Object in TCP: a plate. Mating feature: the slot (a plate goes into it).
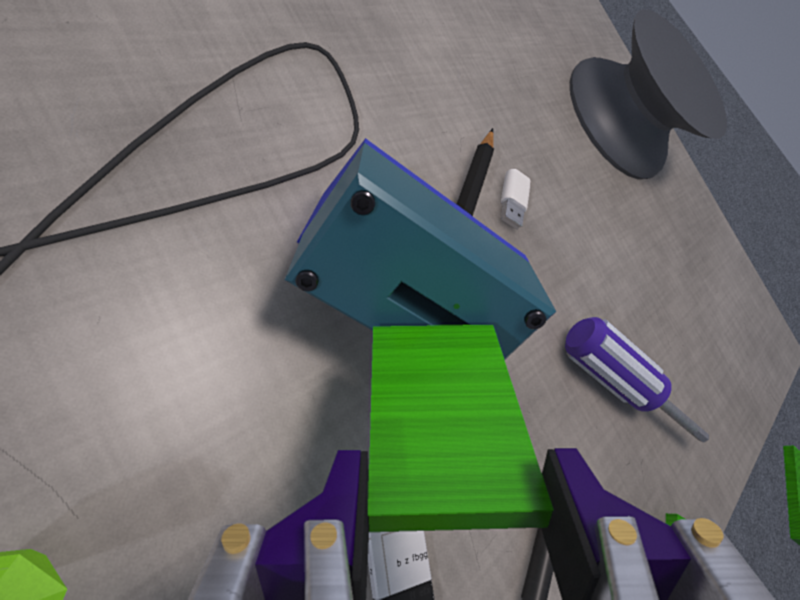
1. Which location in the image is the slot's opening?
(443, 320)
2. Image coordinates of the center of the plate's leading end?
(432, 333)
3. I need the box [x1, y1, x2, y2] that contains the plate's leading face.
[373, 324, 492, 341]
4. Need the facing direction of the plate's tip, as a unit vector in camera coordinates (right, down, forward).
[-0.03, -0.55, 0.83]
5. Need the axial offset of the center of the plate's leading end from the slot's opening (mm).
3.4
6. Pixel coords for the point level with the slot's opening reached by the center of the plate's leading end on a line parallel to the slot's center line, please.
(432, 327)
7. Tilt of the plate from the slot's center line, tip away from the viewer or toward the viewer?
Toward
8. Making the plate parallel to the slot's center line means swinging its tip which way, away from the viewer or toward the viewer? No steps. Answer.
Away
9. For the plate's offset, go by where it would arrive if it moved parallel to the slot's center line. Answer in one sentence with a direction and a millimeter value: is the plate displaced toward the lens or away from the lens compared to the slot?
It is displaced 2.1 mm away from the lens.
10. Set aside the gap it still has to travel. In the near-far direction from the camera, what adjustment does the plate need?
Move it nearer the camera.
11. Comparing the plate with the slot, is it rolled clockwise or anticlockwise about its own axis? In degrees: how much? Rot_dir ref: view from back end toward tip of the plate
36 degrees anticlockwise
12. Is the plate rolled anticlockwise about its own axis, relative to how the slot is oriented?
Yes
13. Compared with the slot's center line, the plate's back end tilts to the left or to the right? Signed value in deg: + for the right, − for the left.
1
